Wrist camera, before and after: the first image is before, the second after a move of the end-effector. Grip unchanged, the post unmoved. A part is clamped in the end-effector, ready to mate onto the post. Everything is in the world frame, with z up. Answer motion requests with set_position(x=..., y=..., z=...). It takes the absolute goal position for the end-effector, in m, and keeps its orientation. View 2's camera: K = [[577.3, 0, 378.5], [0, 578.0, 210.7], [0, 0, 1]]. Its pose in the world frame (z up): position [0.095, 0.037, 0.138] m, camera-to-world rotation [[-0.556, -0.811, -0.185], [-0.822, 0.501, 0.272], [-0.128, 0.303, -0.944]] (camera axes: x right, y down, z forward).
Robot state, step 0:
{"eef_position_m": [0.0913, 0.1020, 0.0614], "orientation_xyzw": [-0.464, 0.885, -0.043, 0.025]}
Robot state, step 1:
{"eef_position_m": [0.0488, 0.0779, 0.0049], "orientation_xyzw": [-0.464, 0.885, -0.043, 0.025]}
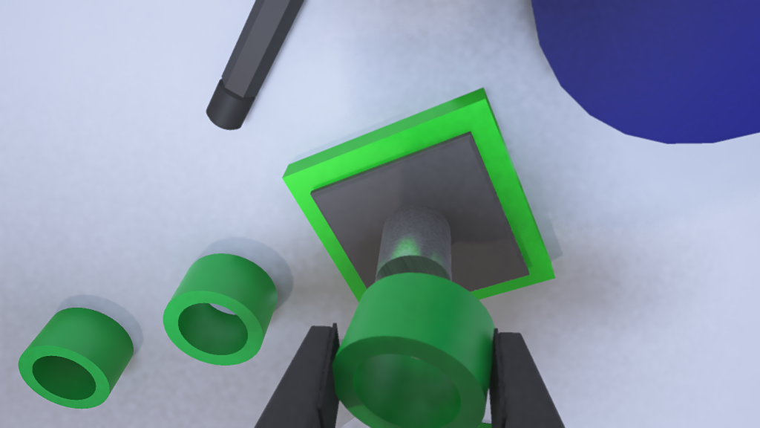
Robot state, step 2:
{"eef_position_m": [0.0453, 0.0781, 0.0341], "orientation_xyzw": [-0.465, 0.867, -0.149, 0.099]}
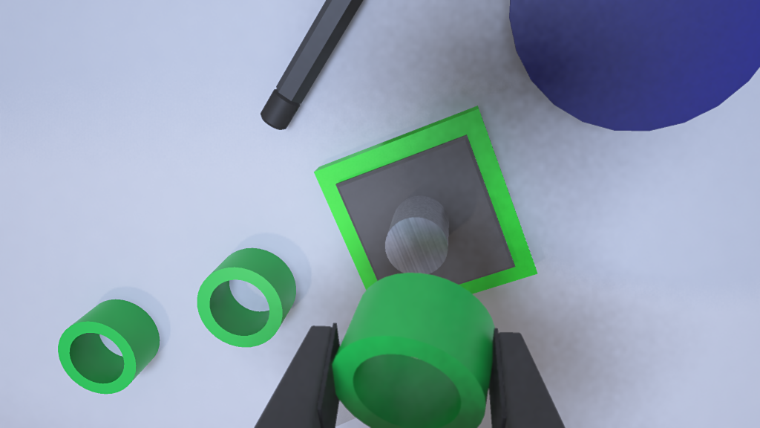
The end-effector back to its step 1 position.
set_position(x=0.0488, y=0.0779, z=0.0049)
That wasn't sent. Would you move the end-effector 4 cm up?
set_position(x=0.0453, y=0.0781, z=0.0741)
